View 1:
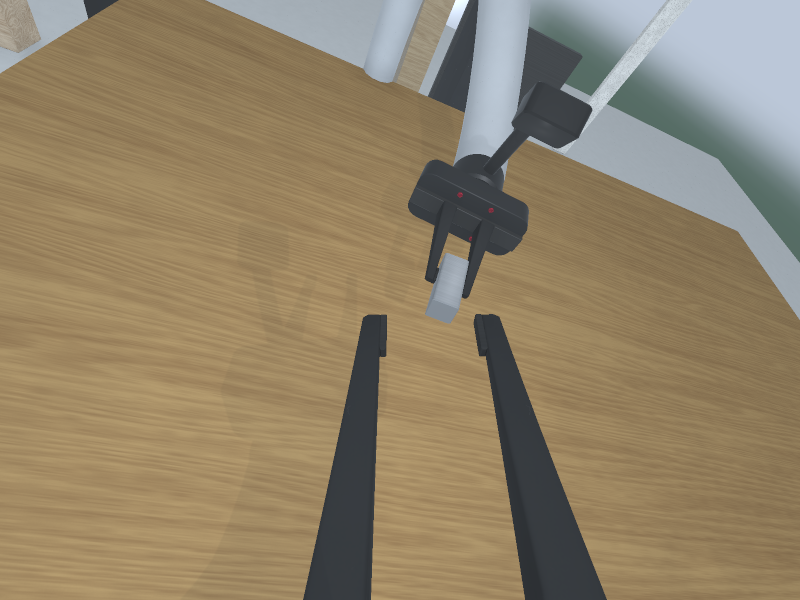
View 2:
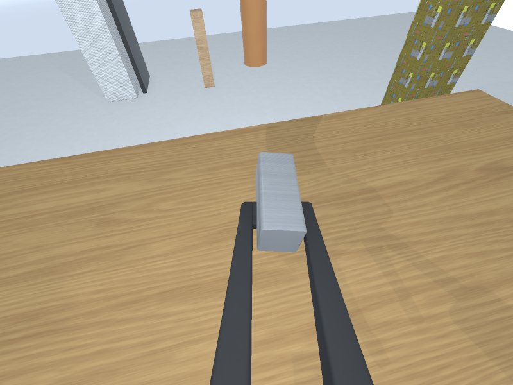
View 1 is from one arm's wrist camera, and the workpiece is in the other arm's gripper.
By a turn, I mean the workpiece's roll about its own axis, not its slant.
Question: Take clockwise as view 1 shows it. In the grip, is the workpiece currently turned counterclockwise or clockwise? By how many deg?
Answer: counterclockwise, 6.0 deg

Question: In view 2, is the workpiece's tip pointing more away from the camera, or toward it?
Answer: away

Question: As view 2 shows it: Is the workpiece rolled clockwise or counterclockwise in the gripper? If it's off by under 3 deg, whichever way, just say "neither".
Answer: clockwise

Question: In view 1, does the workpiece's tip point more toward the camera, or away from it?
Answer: toward

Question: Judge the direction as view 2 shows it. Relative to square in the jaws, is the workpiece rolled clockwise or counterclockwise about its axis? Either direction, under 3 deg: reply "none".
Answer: clockwise

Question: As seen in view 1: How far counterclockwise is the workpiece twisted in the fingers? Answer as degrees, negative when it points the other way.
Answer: 6.0
